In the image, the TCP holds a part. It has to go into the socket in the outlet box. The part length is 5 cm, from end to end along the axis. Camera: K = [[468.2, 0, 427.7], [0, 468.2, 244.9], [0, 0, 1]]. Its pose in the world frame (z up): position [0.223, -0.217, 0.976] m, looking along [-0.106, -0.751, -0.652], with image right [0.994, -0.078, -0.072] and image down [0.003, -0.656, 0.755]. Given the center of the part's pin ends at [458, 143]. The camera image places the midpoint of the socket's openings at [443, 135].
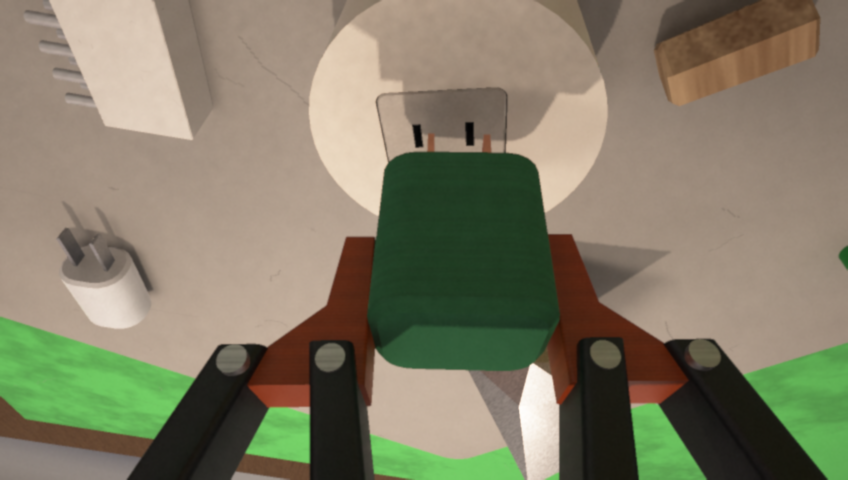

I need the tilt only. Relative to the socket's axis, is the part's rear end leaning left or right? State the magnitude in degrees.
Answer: right, 3°
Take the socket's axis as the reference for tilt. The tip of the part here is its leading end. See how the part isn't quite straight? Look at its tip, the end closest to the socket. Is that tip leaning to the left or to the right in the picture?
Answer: Left
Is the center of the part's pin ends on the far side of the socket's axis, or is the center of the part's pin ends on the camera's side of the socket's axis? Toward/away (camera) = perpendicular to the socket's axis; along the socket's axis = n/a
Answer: camera's side
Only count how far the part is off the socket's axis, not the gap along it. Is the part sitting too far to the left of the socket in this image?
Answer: No
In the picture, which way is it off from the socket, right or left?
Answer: right
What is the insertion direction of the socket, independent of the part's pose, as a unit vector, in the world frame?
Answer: [0.00, 0.00, -1.00]
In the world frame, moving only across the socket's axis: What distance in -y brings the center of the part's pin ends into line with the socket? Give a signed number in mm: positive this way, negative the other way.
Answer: 1.3
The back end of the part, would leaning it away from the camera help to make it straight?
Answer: No
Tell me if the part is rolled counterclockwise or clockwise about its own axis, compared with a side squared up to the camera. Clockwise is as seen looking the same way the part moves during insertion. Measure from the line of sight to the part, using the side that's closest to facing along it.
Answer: clockwise
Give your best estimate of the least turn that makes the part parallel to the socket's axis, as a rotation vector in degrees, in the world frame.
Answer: [-5, -2, 0]
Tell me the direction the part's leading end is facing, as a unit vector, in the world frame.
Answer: [-0.03, 0.09, -0.99]
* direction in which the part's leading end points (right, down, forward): [0.03, -0.81, 0.58]
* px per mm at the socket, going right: 4.1
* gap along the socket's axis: 5.1 mm
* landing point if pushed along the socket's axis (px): [459, 130]
